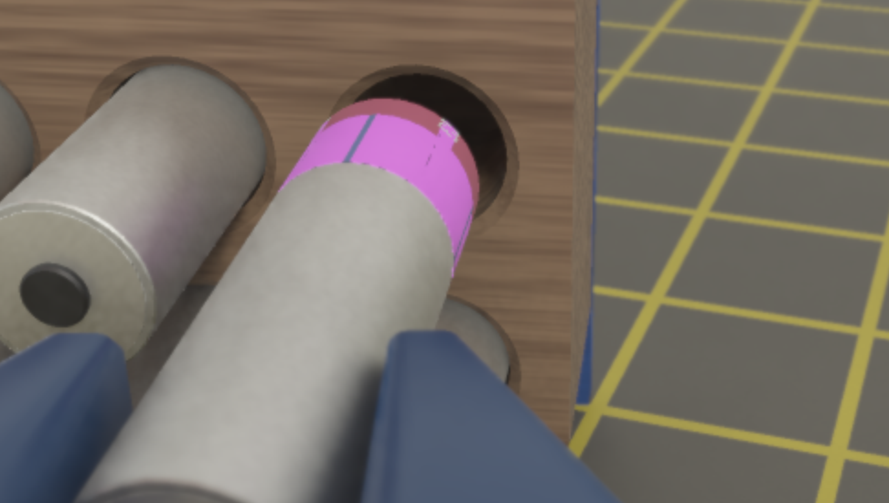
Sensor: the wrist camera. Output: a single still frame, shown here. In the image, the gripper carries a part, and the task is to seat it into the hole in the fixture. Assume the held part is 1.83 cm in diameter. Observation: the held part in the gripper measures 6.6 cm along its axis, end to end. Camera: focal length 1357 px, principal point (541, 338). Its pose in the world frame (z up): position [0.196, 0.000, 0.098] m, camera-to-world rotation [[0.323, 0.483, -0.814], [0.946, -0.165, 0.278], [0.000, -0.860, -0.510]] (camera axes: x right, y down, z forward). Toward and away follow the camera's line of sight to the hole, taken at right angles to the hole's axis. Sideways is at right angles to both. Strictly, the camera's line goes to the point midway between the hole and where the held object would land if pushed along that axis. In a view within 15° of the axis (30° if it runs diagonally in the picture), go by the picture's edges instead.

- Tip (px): (392, 180)
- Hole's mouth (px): (420, 160)
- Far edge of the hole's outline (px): (387, 228)
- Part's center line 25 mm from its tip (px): (336, 295)
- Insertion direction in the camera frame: [0.11, -0.51, 0.86]
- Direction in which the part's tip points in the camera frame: [0.11, -0.51, 0.86]
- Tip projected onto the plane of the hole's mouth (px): (411, 143)
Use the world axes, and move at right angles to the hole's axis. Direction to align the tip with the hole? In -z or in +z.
-z
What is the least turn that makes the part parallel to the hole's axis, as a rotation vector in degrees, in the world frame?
[0, 0, 0]
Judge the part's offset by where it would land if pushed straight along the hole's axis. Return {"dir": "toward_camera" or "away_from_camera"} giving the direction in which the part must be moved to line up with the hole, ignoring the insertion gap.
{"dir": "away_from_camera"}
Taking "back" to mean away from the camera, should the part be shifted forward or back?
back
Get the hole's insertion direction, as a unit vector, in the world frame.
[-0.91, 0.42, 0.00]
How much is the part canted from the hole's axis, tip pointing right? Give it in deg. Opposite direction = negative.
0
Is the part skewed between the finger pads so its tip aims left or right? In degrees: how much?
7° right
